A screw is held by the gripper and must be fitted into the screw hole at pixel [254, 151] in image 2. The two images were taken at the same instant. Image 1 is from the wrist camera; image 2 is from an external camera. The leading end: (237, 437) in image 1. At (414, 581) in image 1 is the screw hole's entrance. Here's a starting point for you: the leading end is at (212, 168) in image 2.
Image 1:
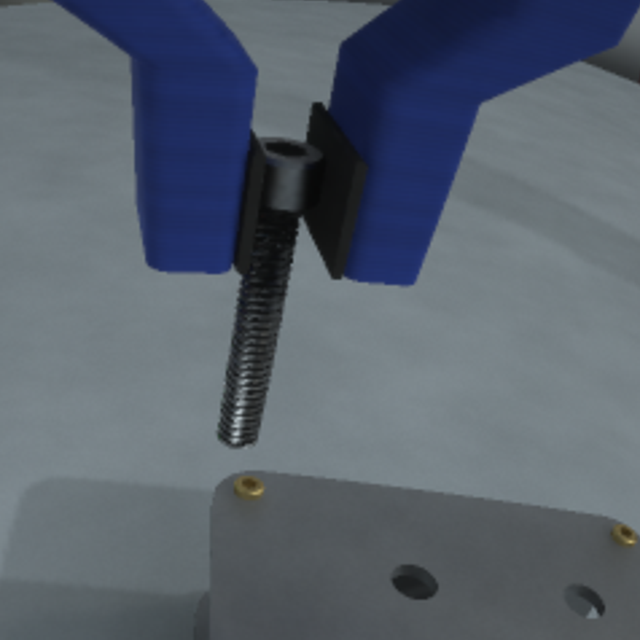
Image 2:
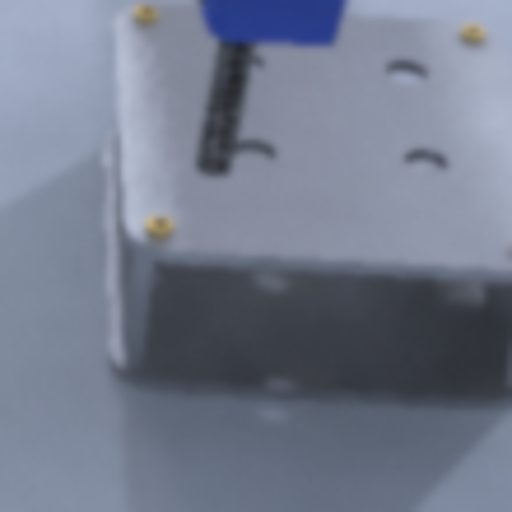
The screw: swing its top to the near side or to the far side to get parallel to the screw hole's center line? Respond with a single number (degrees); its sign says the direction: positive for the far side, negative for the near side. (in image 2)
-1
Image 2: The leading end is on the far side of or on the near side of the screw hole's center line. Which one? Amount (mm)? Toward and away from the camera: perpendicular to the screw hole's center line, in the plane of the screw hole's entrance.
Near side, 29.2 mm
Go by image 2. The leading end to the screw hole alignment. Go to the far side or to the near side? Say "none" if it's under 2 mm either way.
Far side
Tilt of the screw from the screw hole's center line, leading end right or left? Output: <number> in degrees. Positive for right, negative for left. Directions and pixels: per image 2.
-4
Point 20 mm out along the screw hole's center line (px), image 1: (454, 473)
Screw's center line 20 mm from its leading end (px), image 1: (258, 314)
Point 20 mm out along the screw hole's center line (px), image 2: (268, 47)
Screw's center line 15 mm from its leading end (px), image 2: (229, 84)
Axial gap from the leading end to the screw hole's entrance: 14.6 mm
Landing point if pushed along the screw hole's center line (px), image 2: (202, 246)
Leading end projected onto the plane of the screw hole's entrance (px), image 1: (224, 516)
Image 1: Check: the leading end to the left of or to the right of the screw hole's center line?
Left
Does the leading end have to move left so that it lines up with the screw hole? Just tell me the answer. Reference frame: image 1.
No
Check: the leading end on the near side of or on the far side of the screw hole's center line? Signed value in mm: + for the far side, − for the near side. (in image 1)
2.7
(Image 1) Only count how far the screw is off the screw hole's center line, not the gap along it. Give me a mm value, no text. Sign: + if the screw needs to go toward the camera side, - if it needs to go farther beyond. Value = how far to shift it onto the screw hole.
2.7
